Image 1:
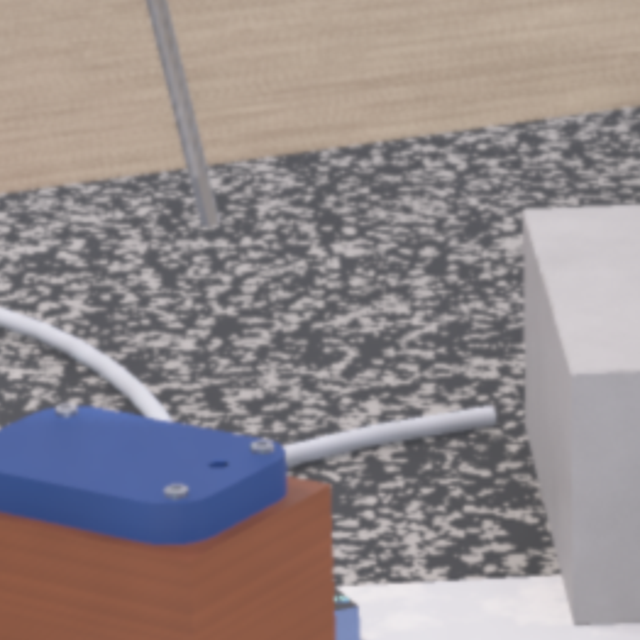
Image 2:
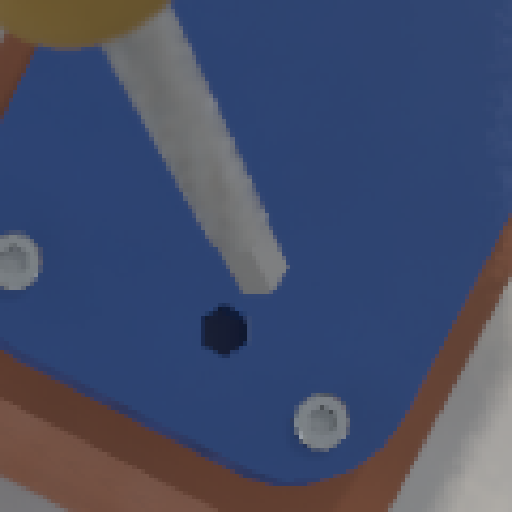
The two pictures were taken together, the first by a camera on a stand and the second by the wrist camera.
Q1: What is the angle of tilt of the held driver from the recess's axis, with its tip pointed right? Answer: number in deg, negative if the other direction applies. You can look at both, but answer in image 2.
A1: +13.9
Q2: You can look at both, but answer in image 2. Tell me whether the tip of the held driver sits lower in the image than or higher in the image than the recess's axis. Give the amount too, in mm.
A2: lower, 1 mm
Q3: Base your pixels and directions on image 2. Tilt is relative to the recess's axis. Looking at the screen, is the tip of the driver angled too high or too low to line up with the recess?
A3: Too low
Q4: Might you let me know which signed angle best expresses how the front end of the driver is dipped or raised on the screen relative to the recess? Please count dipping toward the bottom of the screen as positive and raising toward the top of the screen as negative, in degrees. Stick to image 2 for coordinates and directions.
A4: +7.5°
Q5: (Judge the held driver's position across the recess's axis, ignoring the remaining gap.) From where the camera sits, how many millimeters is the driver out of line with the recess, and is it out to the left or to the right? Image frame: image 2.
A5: 2 mm, to the left
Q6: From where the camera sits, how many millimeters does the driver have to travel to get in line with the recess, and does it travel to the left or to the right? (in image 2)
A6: 2 mm, to the right
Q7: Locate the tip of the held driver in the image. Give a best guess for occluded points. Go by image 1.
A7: (210,223)
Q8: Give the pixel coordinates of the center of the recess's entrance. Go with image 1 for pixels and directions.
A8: (218,464)
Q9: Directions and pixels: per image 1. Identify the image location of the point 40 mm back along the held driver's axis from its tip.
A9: (159,13)
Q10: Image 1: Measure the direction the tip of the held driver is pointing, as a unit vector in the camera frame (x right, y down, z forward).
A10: [0.20, 0.81, 0.55]
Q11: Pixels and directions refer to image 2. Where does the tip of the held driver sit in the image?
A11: (259,269)
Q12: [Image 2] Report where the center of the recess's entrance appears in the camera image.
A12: (224,330)
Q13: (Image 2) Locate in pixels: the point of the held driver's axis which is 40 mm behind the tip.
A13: (140,34)
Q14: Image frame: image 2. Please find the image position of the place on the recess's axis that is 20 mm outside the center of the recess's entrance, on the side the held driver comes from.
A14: (253,298)
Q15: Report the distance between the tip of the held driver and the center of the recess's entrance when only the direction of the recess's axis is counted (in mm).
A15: 45 mm
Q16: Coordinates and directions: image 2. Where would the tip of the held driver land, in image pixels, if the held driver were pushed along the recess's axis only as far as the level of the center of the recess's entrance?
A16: (192,346)
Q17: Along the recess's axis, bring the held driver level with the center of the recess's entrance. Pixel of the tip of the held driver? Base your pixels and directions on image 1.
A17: (222,469)
